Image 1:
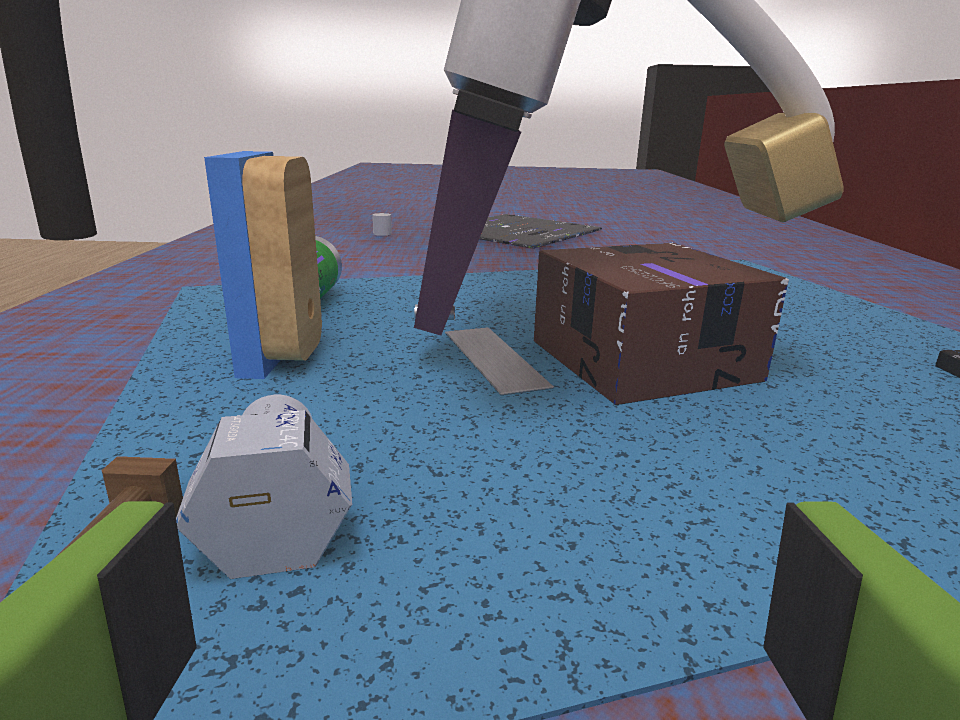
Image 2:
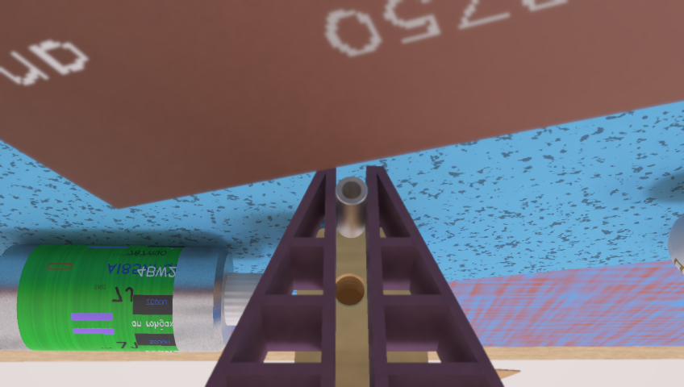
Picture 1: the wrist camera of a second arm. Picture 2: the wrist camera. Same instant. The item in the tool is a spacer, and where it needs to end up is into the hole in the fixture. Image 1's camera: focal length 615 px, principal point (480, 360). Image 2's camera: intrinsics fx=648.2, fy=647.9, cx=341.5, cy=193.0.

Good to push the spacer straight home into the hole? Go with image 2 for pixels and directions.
Yes. It's lined up and straight, so slide it straight in.
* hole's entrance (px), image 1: (311, 307)
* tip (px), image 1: (415, 311)
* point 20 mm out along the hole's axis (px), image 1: (359, 309)
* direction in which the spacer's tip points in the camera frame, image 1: [-1.00, -0.03, 0.01]
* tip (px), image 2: (350, 224)
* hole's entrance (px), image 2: (349, 289)
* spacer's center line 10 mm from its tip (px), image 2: (351, 204)
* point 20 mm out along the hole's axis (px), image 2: (350, 264)
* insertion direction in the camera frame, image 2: [0.00, 0.44, 0.90]
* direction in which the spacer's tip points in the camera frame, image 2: [0.01, 0.44, 0.90]
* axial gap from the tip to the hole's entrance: 43 mm
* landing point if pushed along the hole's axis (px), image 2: (349, 288)
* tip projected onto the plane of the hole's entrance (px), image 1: (311, 308)
